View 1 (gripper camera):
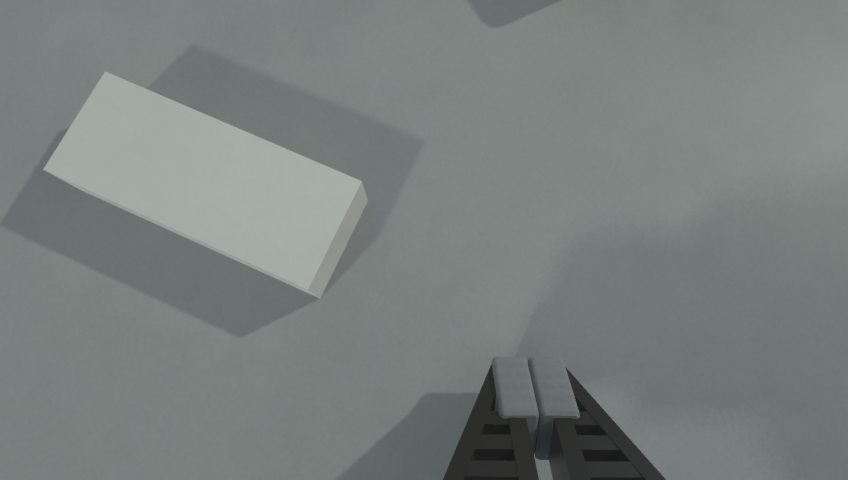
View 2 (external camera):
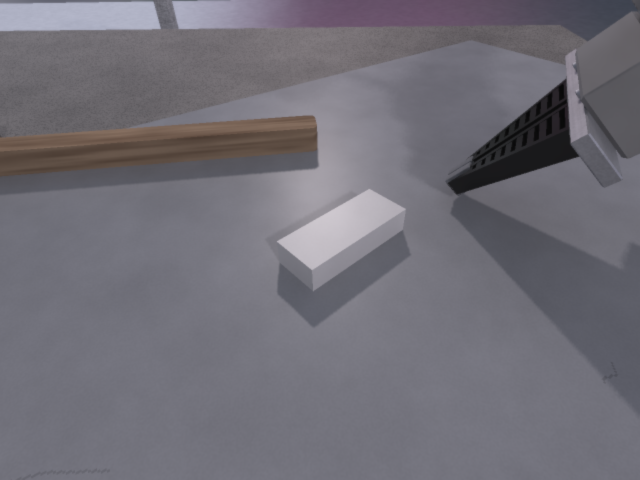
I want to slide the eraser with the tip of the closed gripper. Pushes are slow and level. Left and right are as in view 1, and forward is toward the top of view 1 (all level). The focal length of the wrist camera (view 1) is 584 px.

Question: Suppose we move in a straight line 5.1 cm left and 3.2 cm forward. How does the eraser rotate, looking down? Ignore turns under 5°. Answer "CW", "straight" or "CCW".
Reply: straight
